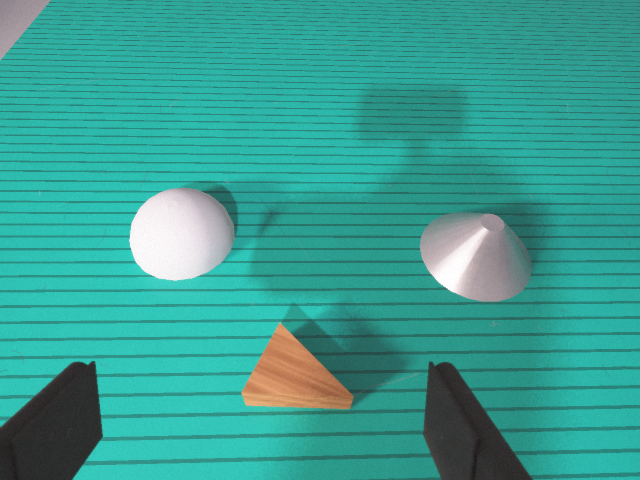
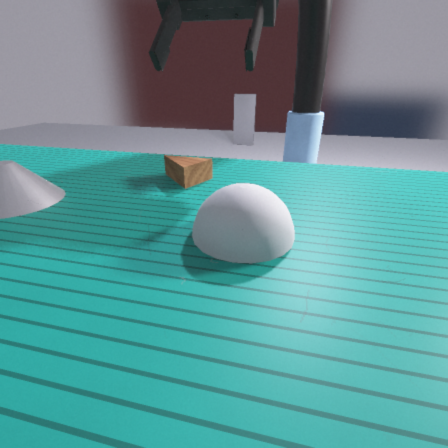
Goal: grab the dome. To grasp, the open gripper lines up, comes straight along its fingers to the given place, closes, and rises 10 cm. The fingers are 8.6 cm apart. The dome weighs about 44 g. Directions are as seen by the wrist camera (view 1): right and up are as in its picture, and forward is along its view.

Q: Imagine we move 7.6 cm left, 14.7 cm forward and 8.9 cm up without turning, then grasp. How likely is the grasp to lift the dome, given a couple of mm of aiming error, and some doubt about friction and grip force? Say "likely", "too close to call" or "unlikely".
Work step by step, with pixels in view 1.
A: Open fingertips: (101, 162) and (243, 165)
Their height above the table: 4.2 cm
Way in: clear.
Between the pads: nothing. They close 0.5 cm to the side of it.
Answer: unlikely

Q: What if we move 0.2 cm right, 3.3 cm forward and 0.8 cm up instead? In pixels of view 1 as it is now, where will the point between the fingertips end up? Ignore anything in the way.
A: (283, 339)

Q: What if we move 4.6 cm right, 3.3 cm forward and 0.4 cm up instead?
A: (410, 352)
